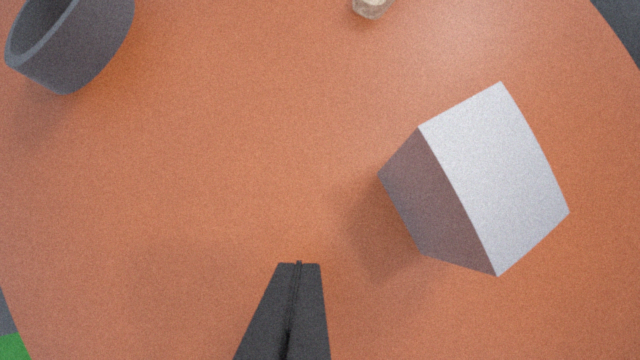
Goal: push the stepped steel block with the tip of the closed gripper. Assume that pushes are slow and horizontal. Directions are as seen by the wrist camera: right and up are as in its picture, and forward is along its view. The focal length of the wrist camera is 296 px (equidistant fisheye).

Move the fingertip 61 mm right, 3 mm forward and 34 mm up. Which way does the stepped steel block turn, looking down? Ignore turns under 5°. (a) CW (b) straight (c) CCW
b

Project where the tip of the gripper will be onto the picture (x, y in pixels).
[464, 180]

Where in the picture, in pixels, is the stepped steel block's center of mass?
[466, 179]

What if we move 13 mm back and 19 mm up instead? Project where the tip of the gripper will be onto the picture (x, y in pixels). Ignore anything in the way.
[296, 232]
